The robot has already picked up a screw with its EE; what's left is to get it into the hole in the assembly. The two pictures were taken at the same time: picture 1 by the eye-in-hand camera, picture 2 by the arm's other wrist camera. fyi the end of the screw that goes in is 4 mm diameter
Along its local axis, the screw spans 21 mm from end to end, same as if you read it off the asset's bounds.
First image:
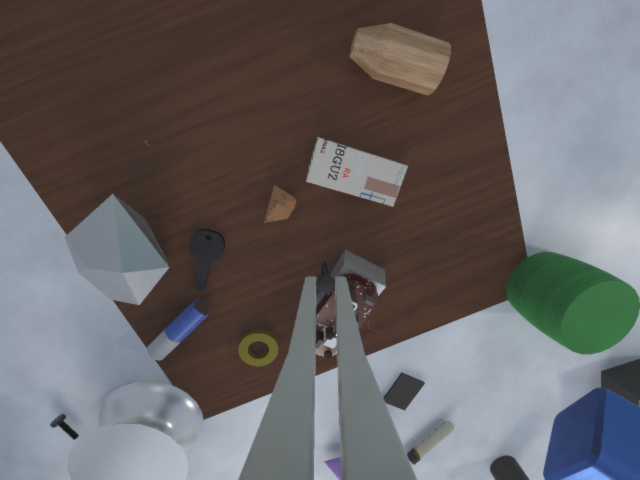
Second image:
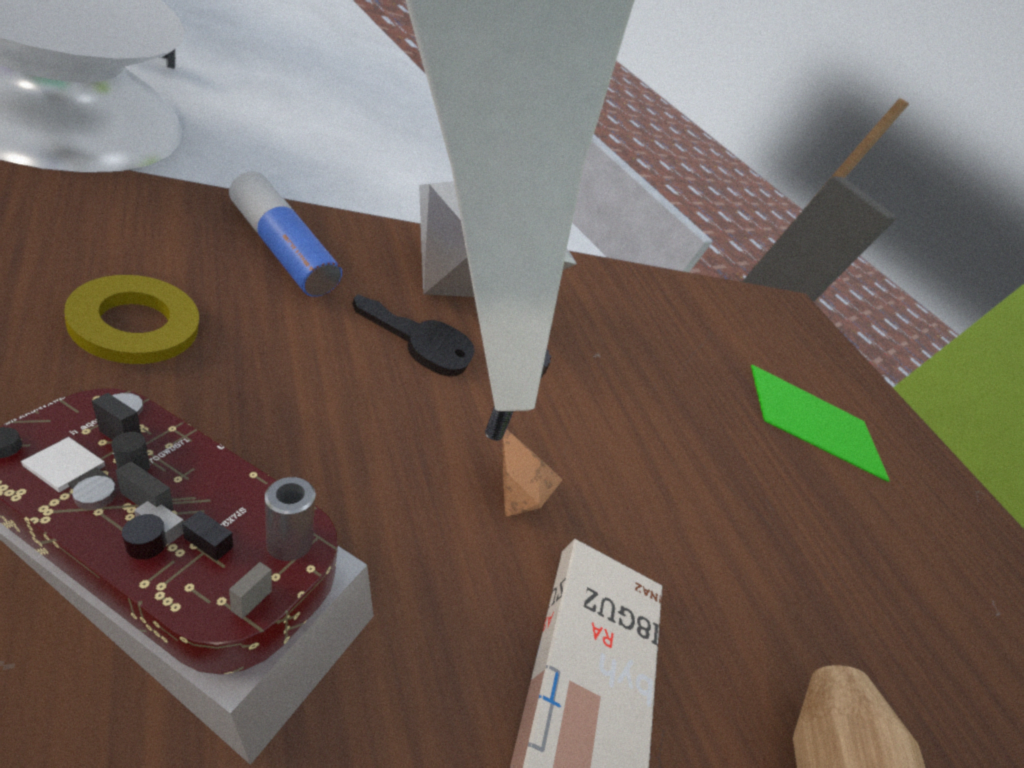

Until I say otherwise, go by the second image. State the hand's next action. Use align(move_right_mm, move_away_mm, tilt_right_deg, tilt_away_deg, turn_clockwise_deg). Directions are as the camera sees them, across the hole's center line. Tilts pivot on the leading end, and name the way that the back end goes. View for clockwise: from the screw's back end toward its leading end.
align(-35.1, -16.9, -3, 1, 0)
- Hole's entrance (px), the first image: (351, 306)
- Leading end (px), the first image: (325, 264)
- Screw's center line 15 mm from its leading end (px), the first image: (325, 278)
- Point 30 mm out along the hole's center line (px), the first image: (355, 343)
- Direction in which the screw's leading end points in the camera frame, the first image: [-0.01, -0.42, 0.91]
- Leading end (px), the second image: (494, 434)
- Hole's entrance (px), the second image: (290, 493)
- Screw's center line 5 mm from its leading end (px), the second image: (500, 416)
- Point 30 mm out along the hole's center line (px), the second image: (292, 356)
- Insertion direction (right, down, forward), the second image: [-0.24, 0.77, 0.60]
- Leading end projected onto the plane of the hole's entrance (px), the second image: (487, 454)
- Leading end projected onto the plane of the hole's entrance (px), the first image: (325, 258)

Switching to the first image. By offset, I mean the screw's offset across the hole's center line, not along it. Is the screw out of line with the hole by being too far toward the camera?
Yes
